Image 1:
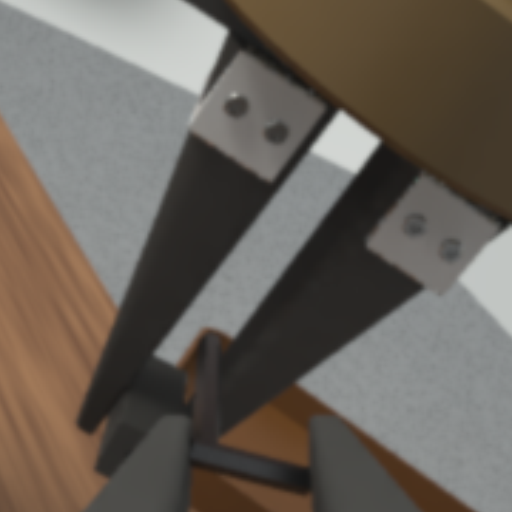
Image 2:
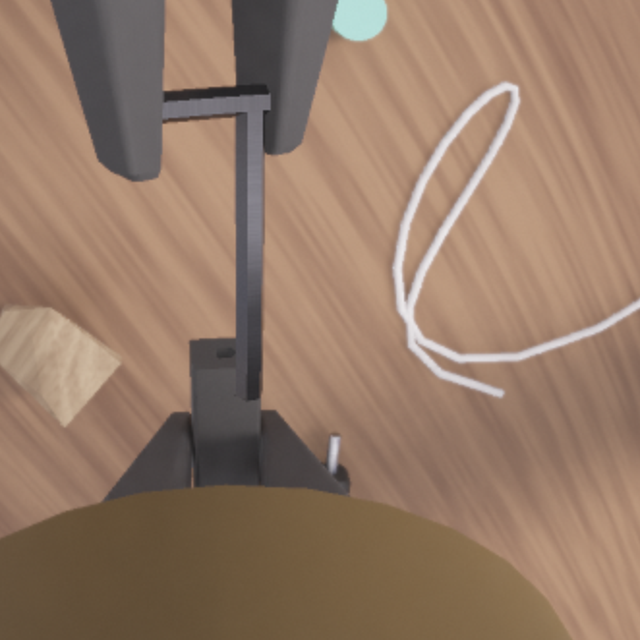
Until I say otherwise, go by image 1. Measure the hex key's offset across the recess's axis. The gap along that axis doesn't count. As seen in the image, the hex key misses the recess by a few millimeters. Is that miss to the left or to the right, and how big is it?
To the right, 10 mm

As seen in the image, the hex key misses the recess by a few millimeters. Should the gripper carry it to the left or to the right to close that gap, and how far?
To the left, 10 mm

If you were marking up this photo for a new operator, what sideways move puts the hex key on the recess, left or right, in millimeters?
Left, 10 mm

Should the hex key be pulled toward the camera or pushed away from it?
pushed
